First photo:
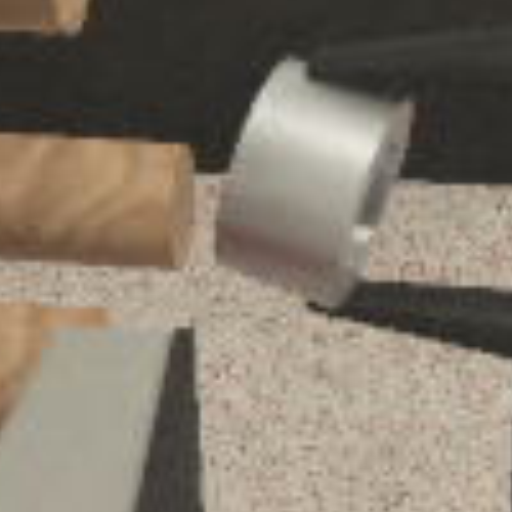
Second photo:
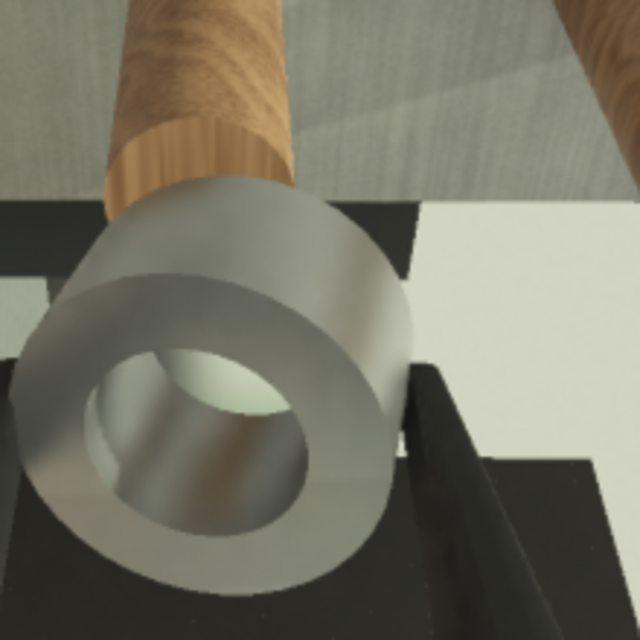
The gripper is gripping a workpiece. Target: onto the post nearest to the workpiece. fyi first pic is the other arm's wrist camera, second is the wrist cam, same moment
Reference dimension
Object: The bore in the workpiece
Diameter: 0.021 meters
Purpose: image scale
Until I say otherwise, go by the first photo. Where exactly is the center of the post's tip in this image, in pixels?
(183, 208)

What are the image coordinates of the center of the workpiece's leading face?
(256, 163)

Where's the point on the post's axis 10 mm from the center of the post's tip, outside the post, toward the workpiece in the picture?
(245, 212)

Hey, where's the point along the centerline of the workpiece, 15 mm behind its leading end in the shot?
(341, 194)

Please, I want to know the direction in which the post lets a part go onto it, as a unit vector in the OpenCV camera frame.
[-0.99, -0.08, 0.09]

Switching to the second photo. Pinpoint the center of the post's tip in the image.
(199, 200)

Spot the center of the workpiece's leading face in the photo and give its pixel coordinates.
(241, 332)

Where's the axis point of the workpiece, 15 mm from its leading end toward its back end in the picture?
(207, 413)

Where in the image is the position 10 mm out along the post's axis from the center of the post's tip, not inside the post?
(197, 259)

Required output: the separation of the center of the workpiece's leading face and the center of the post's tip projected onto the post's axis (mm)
10.3 mm

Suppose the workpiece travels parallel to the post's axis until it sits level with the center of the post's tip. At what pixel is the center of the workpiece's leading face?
(240, 270)

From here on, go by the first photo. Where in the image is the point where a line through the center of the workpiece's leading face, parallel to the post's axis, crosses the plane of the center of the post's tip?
(193, 159)

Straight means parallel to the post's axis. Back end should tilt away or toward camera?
away

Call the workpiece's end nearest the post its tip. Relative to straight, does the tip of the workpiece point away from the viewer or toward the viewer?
away

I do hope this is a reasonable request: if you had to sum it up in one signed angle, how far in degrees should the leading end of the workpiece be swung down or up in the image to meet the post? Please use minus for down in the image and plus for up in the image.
-16°

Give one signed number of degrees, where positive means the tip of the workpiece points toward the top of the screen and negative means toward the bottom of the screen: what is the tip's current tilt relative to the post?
16

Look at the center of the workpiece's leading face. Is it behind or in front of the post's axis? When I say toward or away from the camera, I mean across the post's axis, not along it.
Behind

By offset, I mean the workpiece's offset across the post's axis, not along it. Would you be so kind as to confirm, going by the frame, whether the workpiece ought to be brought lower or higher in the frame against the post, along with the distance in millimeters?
Lower, 7.9 mm

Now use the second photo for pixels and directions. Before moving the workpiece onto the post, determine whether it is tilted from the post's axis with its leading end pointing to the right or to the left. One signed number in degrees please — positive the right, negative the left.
+13

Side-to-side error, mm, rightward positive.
4.5 mm

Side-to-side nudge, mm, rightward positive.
-4.5 mm
